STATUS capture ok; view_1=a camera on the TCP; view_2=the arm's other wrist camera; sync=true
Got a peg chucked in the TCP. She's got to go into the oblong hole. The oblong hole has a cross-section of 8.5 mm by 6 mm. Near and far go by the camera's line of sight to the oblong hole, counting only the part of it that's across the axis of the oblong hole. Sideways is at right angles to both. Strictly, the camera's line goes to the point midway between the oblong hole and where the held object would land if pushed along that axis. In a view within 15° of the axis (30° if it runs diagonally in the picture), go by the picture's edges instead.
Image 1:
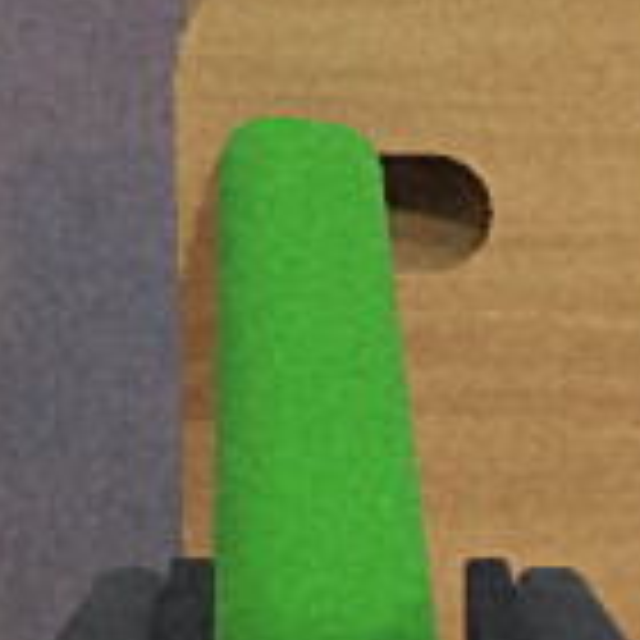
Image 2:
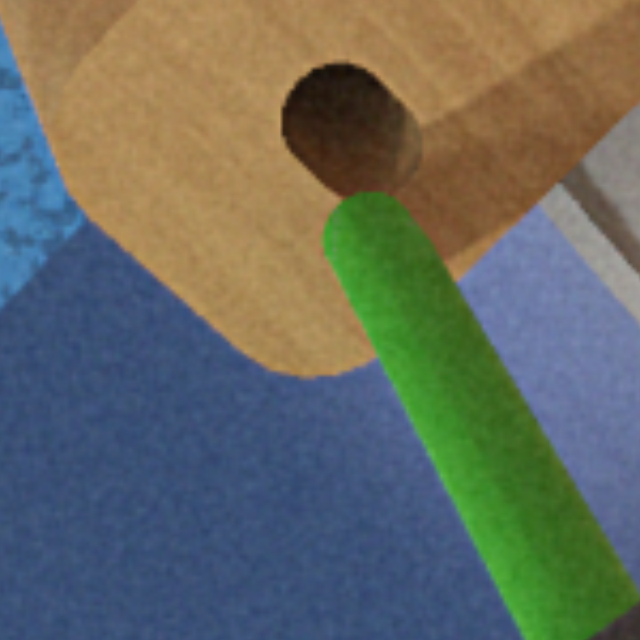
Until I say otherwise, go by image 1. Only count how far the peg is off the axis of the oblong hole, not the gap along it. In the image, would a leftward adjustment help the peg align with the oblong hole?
No
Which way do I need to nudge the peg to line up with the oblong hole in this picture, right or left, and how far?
Right, 5 mm
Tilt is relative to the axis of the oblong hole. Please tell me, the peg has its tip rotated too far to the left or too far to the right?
Too far to the left.
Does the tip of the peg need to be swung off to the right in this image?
Yes.
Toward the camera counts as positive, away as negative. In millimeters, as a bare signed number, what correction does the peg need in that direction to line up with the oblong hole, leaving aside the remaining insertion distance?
-3
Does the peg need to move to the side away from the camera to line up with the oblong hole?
Yes
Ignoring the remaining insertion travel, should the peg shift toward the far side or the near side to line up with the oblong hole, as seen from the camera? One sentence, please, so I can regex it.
It should shift toward the far side.
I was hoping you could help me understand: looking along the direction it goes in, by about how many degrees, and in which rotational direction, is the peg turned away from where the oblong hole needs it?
7.6° clockwise
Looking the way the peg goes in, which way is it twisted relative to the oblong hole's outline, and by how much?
Clockwise, 7.6°
